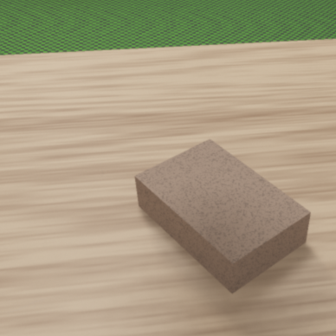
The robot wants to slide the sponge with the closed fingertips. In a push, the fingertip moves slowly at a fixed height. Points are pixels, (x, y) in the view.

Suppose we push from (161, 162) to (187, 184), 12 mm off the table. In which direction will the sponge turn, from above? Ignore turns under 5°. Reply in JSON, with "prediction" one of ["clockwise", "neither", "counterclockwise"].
{"prediction": "neither"}
